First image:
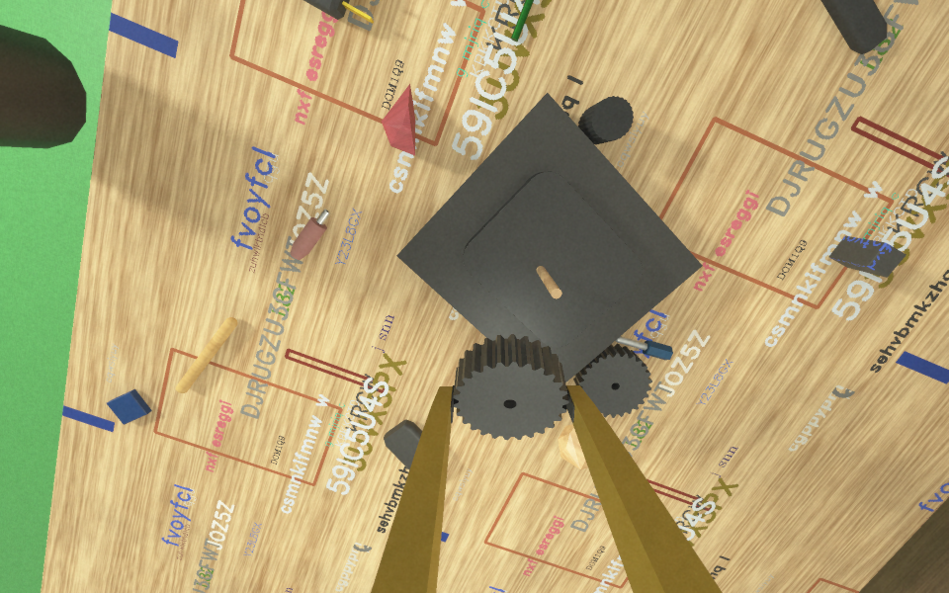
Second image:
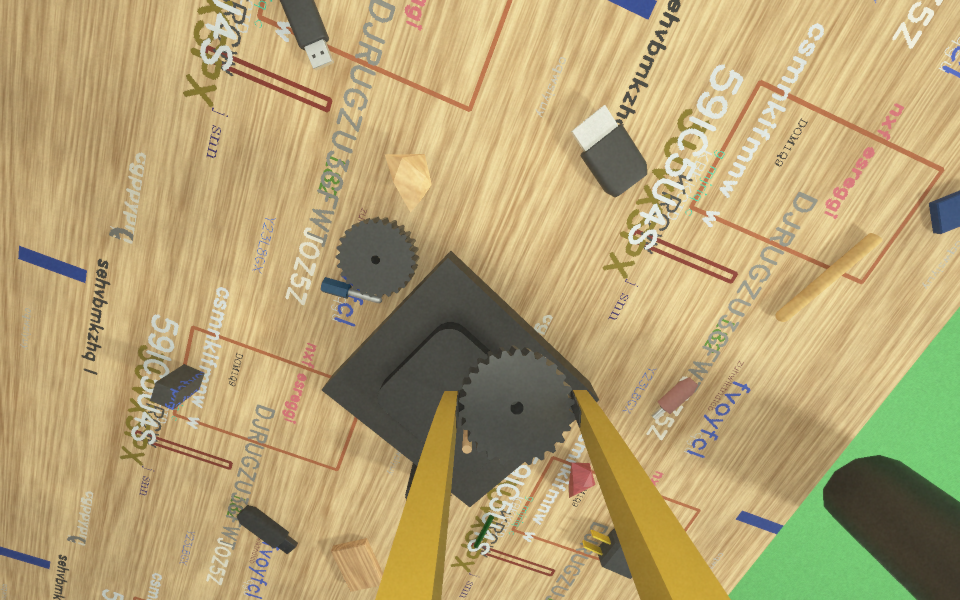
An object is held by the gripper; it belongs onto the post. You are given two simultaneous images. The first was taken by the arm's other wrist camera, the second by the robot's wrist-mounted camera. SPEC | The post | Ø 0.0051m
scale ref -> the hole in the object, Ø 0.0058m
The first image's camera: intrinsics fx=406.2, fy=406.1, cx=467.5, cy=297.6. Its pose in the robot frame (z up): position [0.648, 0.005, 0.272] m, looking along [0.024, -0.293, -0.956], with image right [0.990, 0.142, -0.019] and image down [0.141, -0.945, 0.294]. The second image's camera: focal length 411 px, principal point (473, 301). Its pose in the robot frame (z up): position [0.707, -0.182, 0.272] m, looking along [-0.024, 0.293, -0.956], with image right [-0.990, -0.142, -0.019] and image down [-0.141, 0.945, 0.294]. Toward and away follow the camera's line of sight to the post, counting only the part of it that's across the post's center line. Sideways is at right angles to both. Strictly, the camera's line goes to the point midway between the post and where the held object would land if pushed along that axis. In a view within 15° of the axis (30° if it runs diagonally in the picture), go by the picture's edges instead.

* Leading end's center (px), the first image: (508, 375)
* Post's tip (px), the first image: (556, 293)
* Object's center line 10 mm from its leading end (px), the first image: (509, 391)
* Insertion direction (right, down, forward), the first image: [0.02, -0.29, 0.96]
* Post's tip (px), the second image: (466, 449)
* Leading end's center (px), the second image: (512, 398)
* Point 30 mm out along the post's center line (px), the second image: (464, 490)
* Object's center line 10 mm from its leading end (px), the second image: (514, 403)
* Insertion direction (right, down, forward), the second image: [0.02, -0.29, 0.96]
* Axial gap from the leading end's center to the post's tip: 11.4 mm
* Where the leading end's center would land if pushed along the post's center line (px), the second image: (510, 386)
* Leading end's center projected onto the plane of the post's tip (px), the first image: (507, 364)

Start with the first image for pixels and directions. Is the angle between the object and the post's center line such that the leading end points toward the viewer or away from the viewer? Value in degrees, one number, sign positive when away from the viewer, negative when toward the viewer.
-16

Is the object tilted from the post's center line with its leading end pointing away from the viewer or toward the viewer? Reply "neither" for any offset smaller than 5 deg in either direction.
Toward

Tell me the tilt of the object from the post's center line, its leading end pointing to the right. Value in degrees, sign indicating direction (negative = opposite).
+8

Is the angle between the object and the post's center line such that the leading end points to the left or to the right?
Right

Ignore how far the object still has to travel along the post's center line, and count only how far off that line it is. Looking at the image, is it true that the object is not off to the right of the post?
Yes

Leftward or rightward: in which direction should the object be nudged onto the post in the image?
Rightward

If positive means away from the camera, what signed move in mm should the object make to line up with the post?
-27.1 mm

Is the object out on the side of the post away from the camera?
Yes

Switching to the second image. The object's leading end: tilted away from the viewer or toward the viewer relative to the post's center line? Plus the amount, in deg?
17 deg away

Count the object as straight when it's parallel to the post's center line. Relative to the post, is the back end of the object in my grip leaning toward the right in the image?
Yes

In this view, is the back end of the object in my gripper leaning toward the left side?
No
